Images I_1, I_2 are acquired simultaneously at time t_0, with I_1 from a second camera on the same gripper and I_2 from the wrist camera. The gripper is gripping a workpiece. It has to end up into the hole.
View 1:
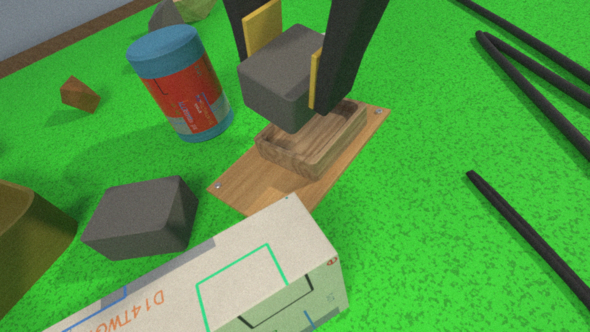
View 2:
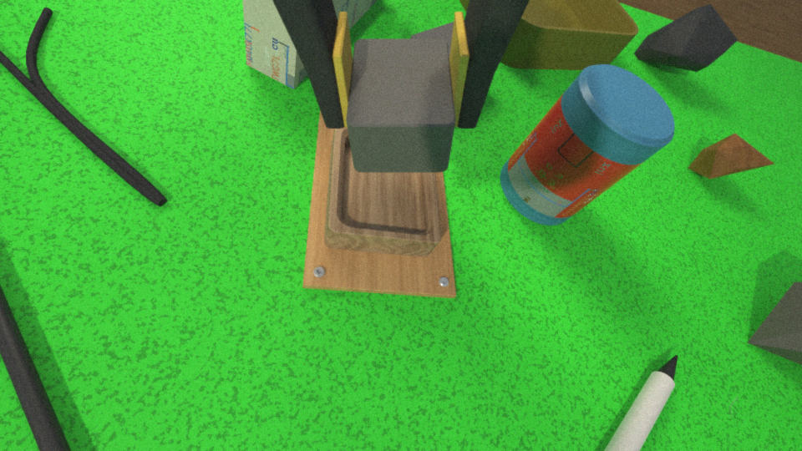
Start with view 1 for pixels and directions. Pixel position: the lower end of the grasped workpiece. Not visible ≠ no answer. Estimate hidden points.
x=294, y=94
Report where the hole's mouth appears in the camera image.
x=309, y=120
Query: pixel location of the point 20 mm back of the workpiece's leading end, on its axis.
x=294, y=62
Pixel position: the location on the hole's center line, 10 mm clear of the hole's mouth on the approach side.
x=306, y=106
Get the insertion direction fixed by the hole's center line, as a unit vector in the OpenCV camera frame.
[0.20, 0.67, 0.71]
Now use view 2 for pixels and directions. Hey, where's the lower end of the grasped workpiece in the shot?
x=401, y=128
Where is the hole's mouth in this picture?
x=386, y=178
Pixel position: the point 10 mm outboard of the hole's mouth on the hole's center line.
x=393, y=163
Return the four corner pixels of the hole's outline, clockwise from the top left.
x=346, y=129, x=423, y=143, x=430, y=232, x=341, y=221
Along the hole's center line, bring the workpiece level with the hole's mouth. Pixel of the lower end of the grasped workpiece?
x=385, y=164
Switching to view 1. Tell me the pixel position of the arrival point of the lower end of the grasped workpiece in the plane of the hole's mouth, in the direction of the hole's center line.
x=303, y=128
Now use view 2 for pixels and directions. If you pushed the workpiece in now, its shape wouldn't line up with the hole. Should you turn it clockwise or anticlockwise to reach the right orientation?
Turn it anticlockwise.
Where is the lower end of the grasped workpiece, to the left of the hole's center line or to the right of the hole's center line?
Left
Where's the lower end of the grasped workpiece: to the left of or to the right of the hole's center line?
Left
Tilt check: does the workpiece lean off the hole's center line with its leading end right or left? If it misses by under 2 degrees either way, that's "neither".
Right
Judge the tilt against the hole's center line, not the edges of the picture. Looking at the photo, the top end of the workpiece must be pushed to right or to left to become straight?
right
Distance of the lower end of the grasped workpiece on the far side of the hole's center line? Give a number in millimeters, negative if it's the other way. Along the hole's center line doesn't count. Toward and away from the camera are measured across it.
+6.7
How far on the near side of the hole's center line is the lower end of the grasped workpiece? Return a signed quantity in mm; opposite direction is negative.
-6.7
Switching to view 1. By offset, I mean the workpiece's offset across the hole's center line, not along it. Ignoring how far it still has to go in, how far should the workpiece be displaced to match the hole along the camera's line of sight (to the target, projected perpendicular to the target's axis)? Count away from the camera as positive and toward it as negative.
+5.3 mm
